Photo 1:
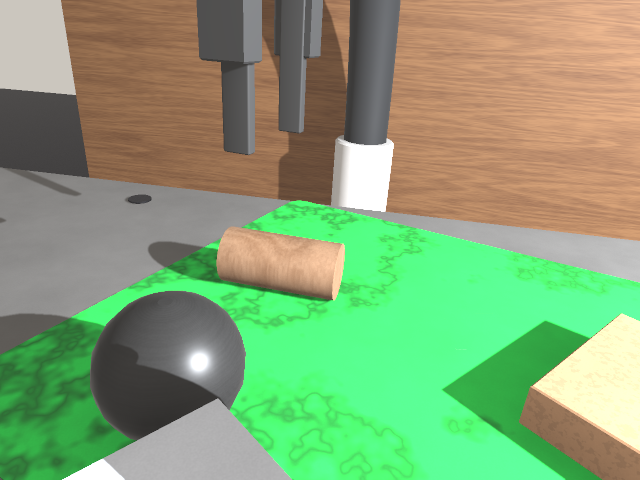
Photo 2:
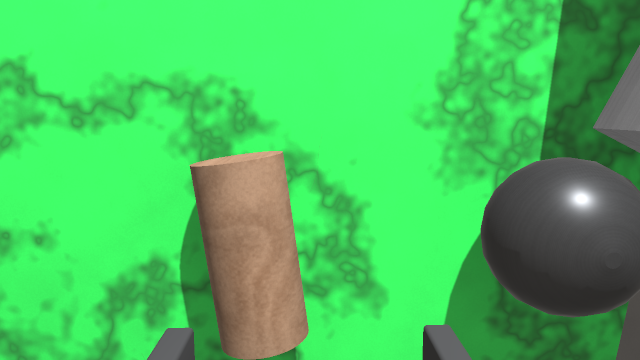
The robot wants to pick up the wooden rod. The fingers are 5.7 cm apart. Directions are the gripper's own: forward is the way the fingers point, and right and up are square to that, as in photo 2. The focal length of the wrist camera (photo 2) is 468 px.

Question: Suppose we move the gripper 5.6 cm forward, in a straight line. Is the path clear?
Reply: Yes.
